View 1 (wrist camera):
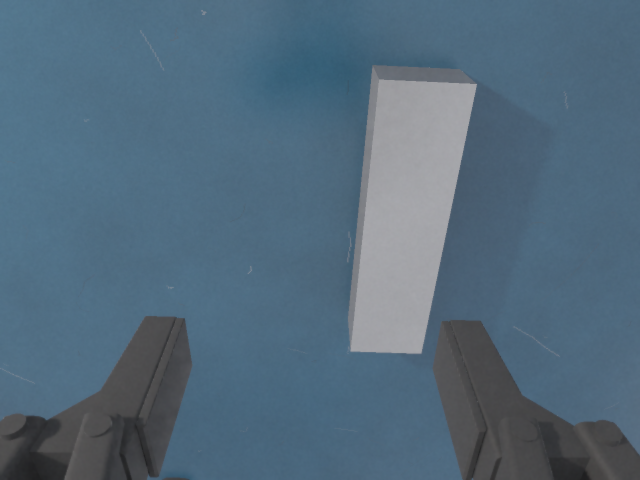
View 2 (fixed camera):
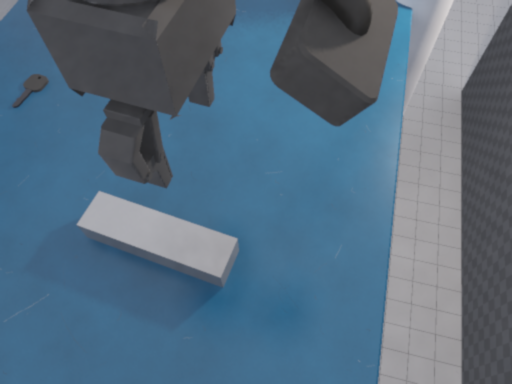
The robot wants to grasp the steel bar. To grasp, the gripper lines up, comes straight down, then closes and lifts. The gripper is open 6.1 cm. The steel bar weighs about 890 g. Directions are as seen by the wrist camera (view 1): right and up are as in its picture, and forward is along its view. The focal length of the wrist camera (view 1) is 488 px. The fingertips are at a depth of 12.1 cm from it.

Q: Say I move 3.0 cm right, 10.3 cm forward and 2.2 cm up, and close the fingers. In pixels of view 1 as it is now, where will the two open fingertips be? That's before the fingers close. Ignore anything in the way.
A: (315, 246) and (448, 248)

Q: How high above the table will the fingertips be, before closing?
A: 1.4 cm

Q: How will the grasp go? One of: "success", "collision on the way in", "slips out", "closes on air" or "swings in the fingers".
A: success
